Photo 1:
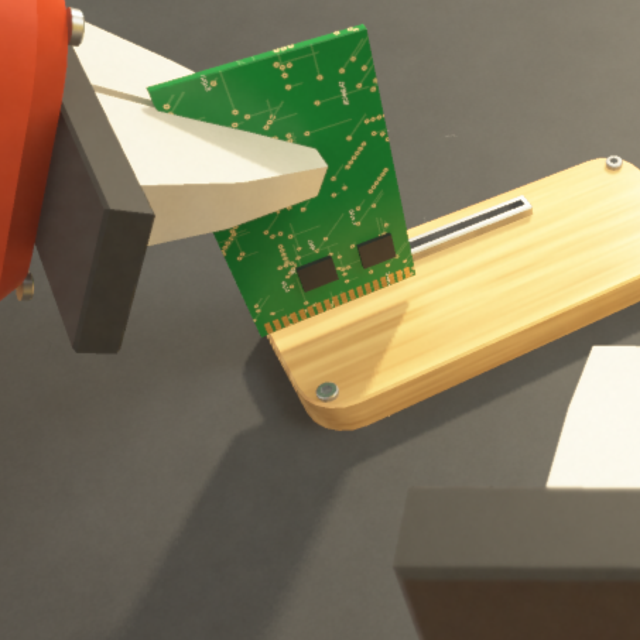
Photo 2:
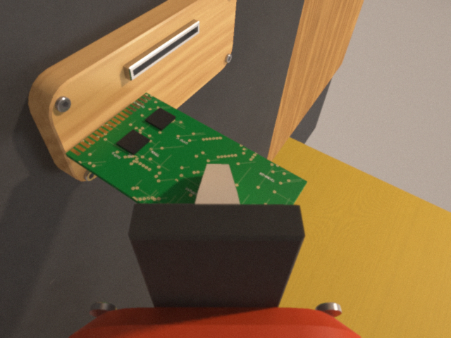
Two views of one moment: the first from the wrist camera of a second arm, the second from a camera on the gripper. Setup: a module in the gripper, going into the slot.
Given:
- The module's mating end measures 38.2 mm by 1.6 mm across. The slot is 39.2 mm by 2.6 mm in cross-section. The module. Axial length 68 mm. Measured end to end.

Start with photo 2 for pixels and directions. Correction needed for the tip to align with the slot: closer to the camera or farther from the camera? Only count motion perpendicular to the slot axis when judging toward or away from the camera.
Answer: Farther

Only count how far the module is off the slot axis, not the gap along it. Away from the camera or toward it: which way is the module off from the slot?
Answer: toward

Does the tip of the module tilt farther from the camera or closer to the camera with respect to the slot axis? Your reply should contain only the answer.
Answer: Closer

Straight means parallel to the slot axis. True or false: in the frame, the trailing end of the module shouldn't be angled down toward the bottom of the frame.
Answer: True

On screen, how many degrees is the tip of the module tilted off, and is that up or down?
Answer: 2°, up
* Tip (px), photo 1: [339, 303]
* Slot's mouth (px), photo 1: [456, 227]
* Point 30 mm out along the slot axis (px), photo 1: [440, 131]
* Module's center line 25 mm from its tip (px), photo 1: [316, 229]
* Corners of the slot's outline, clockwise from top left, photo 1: [382, 252], [521, 198], [525, 204], [386, 258]
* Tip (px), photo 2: [109, 121]
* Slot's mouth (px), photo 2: [168, 49]
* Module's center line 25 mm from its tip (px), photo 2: [166, 155]
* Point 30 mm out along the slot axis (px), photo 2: [234, 77]
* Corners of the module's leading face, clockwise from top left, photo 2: [65, 152], [145, 92], [146, 95], [66, 156]
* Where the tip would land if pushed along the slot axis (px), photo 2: [106, 120]
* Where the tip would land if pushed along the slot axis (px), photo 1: [341, 306]
